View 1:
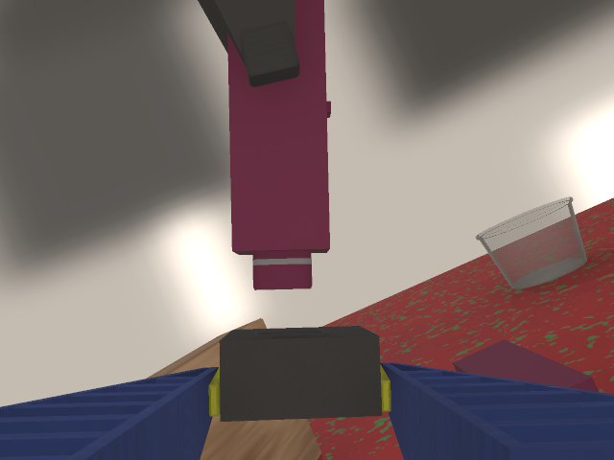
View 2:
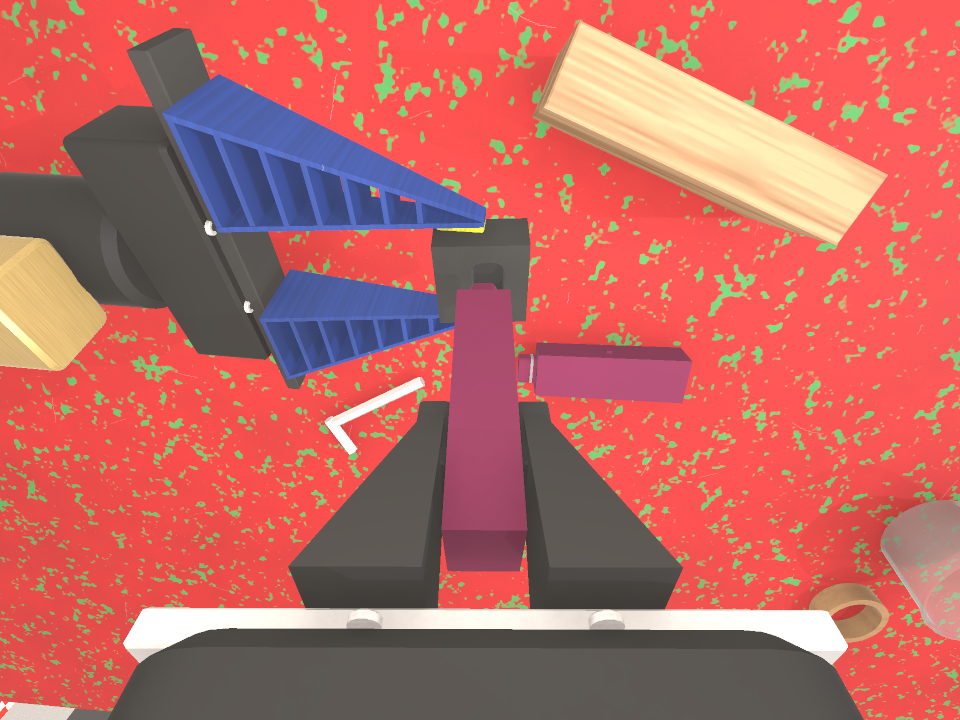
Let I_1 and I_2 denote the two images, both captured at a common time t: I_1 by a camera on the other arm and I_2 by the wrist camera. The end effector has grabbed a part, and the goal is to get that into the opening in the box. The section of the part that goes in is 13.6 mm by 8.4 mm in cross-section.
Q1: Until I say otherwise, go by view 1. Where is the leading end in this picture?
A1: (283, 289)
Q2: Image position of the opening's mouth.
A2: (289, 331)
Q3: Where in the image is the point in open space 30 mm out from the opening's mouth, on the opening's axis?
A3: (287, 204)
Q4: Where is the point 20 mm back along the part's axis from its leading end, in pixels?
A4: (281, 204)
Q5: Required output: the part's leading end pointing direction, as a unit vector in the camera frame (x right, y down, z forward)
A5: [0.03, 1.00, -0.10]
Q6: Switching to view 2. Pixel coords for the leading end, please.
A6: (483, 298)
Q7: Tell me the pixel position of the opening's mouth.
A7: (488, 282)
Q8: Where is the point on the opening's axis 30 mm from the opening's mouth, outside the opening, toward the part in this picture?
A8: (489, 346)
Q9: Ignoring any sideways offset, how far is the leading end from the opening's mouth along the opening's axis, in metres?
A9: 0.0100 m
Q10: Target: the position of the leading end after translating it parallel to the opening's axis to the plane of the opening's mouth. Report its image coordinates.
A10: (483, 279)
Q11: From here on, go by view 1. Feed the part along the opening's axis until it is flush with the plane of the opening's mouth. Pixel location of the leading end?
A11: (283, 332)
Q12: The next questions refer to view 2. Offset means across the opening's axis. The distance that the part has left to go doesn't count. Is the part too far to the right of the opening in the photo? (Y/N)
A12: N
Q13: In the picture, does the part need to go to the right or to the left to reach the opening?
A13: It needs to go to the right.
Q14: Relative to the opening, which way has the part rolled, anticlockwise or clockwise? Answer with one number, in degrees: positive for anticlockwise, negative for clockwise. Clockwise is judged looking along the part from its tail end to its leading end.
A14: -1
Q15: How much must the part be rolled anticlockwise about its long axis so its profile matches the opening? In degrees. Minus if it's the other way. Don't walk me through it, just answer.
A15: 1
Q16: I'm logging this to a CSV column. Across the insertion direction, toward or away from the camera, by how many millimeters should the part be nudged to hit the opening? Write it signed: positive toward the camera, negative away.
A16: -1.4
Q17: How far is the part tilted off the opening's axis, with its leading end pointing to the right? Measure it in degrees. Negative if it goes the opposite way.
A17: 0
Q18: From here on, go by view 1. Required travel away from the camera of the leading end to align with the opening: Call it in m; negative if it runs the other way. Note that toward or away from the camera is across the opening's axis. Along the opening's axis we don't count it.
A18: 0.0016
